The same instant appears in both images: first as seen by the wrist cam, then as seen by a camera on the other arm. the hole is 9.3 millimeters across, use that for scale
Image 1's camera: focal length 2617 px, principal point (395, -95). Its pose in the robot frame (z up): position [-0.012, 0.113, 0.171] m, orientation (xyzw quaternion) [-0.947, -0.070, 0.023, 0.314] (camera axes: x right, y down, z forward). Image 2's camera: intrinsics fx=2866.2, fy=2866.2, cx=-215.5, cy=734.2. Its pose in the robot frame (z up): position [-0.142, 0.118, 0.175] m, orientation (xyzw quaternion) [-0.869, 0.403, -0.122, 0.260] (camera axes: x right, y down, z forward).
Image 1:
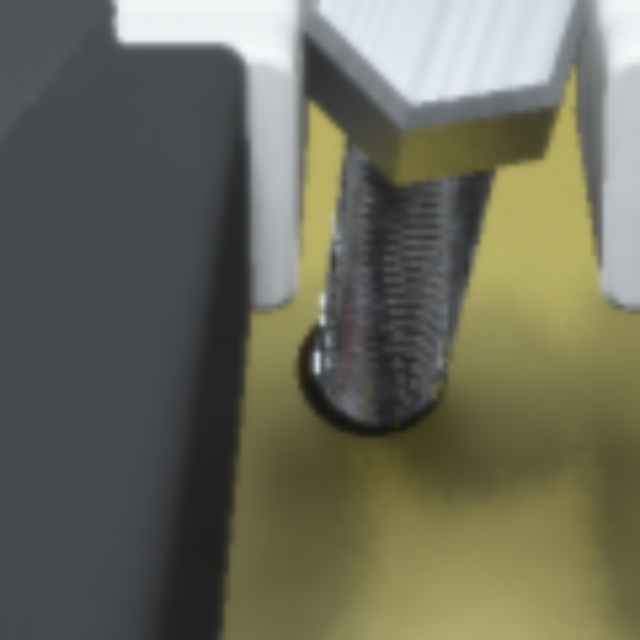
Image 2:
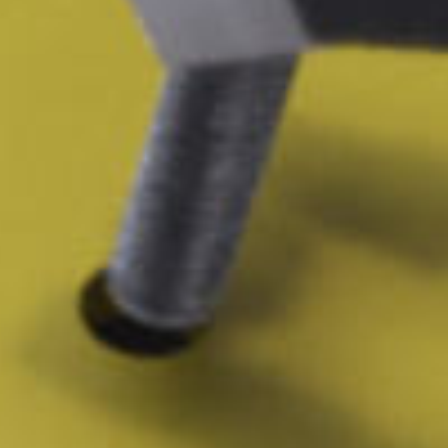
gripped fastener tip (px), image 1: (380, 365)
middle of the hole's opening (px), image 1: (372, 367)
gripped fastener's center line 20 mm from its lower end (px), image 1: (407, 222)
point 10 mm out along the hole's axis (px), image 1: (371, 288)
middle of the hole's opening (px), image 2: (144, 307)
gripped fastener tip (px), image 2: (163, 287)
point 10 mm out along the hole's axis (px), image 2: (161, 204)
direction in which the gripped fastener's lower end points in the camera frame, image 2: [-0.11, 0.57, 0.82]
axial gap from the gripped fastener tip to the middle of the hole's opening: 2.1 mm
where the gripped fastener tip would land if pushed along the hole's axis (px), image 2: (160, 307)
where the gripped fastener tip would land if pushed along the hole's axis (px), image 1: (380, 380)

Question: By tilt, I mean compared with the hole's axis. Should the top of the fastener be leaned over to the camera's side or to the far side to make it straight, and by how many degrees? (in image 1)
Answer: To the far side, 4.6 degrees.

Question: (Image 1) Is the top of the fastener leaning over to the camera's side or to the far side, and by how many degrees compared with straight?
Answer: To the camera's side, 4.6 degrees.

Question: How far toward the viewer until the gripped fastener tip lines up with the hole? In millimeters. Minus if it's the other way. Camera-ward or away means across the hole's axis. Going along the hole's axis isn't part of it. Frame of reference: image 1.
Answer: -0.9

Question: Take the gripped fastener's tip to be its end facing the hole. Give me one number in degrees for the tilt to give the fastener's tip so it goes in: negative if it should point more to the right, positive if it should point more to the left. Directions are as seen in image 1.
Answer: -4.4°

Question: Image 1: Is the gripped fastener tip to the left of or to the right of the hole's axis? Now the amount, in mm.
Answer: right, 0.5 mm

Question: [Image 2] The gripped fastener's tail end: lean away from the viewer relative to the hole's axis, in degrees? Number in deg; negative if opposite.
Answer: 2.5
